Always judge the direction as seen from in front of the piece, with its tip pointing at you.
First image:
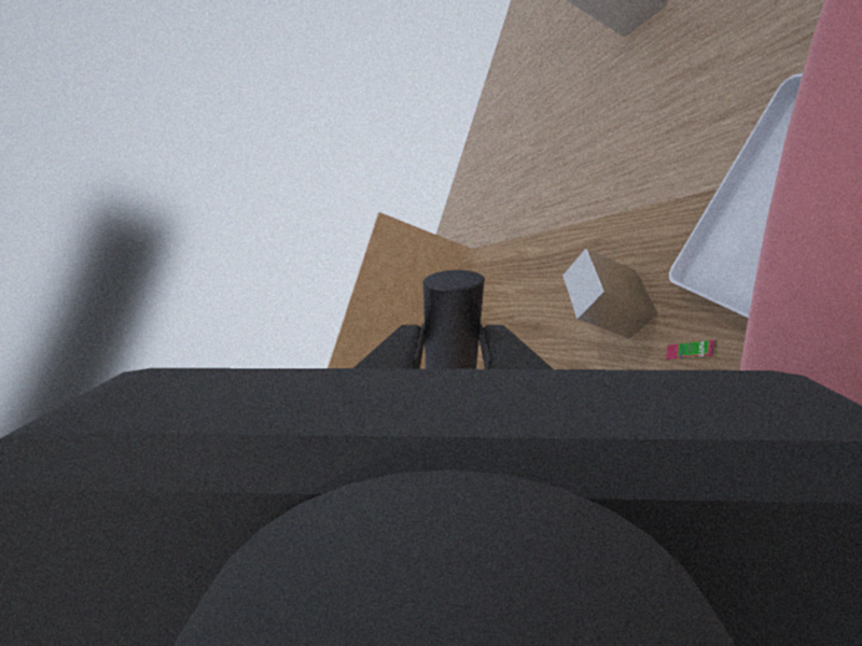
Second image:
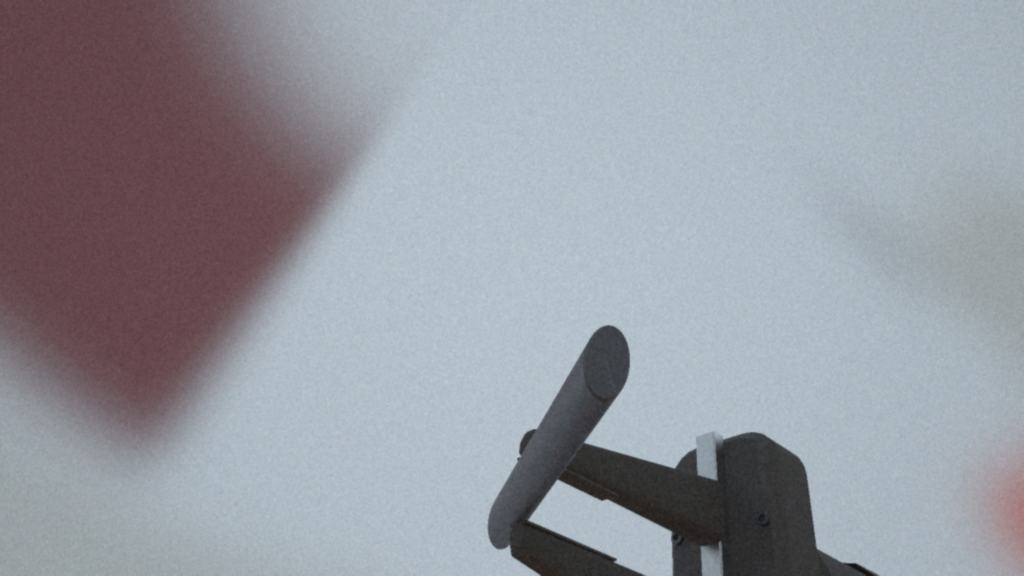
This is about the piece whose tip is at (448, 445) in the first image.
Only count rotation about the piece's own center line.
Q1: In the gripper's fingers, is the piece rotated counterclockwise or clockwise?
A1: Clockwise
